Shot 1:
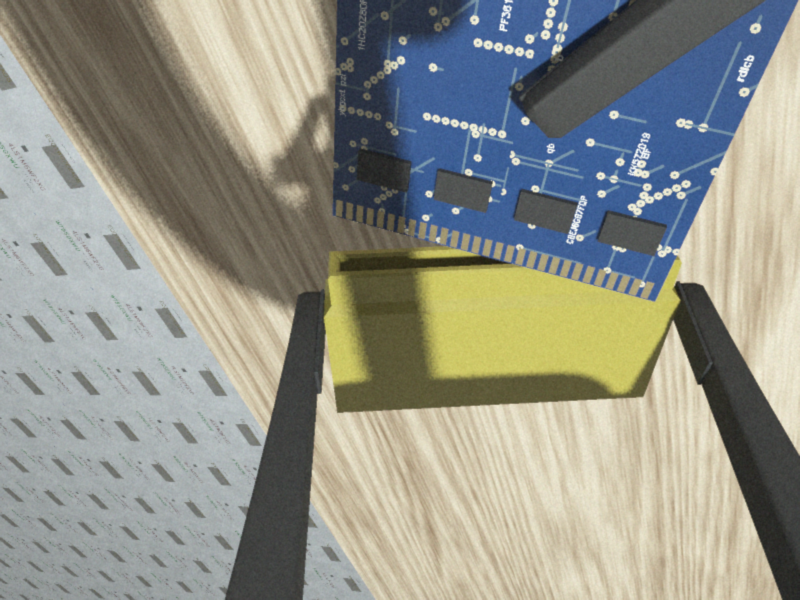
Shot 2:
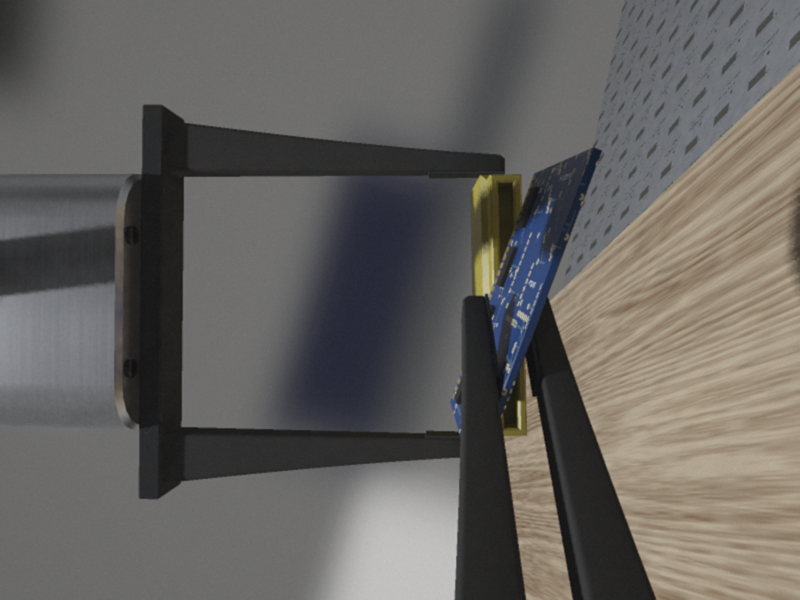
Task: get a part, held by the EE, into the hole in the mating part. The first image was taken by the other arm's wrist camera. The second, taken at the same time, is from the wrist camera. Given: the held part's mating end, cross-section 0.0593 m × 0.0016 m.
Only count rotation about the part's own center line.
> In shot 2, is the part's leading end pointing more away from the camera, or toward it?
away
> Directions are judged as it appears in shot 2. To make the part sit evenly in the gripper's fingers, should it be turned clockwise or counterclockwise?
counterclockwise
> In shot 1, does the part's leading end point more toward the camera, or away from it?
away
